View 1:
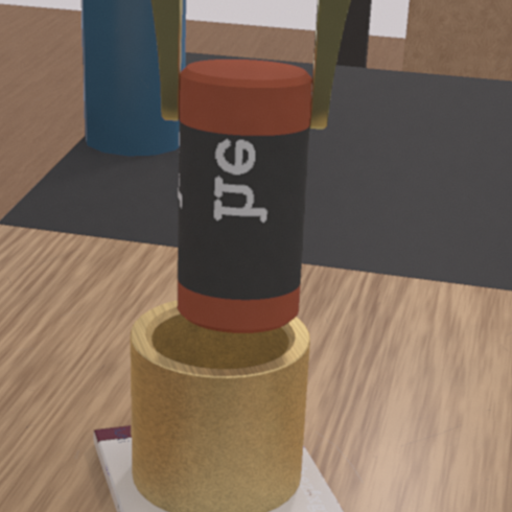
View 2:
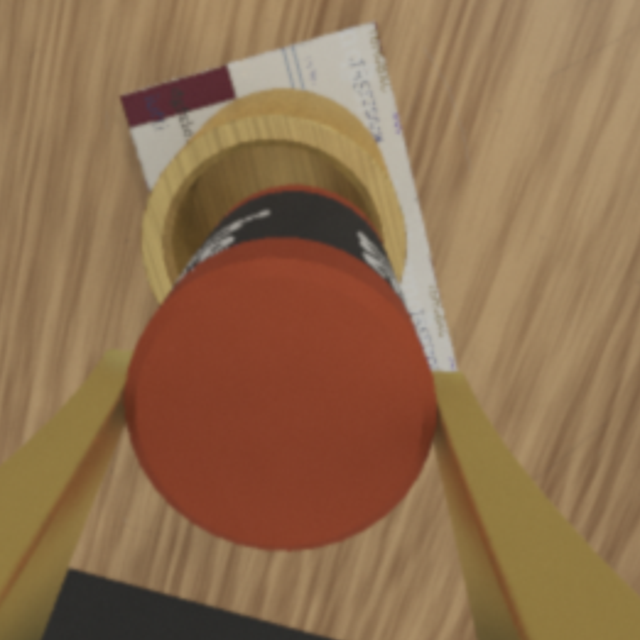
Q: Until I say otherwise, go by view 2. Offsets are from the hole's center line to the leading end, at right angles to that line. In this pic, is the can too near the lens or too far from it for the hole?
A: Too far
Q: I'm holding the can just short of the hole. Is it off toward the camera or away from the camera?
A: It's off away from the camera.
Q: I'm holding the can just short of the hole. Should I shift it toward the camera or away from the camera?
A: I should shift it toward the camera.
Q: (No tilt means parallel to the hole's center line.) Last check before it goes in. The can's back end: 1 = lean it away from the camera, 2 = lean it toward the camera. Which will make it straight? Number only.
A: 1
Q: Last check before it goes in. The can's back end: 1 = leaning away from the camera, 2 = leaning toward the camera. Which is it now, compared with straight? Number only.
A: 2
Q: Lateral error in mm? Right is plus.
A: 6.0 mm
